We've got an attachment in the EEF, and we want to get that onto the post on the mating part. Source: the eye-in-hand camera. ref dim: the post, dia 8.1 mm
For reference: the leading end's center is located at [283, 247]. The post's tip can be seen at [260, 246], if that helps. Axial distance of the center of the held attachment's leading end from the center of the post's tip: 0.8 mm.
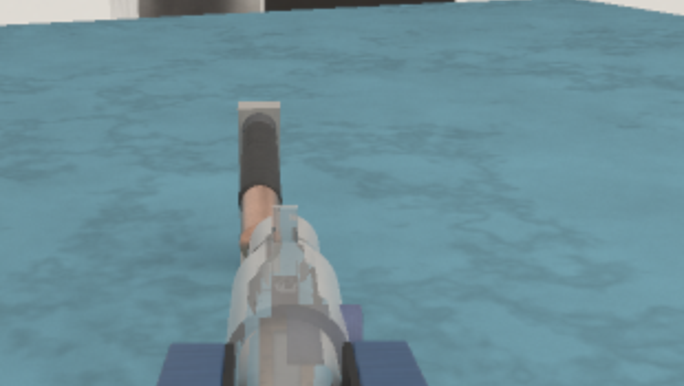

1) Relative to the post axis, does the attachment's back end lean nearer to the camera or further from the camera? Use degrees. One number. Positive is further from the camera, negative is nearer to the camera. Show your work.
If it were straight, the attachment would be seen about 19° from end-on
It's seen about 17° from end-on
Its back end leans 19 - 17 = 2° nearer to the camera, so its leading end points further from the camera
So: -2
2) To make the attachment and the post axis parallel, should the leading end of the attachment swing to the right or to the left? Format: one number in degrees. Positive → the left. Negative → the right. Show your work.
Leading end at [283, 247]
50 mm back along its center line: [287, 351]
If it were straight, that would be at [293, 365]
The difference has a component of 4.9 px to the left
At about 7.1 px/mm, that's 4.9 / 7.1 = 0.7 mm
Its back end leans asin(0.7 / 50) = 1° that way, so its leading end points to the right
So: 1
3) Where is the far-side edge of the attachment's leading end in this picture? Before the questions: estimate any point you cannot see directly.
[285, 280]
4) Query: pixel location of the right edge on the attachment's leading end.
[318, 245]
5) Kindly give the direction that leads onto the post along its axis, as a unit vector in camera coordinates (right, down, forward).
[0.02, -0.44, 0.90]
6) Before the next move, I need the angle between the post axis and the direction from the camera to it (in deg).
19°
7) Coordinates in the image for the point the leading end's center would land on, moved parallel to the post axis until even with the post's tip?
[283, 245]
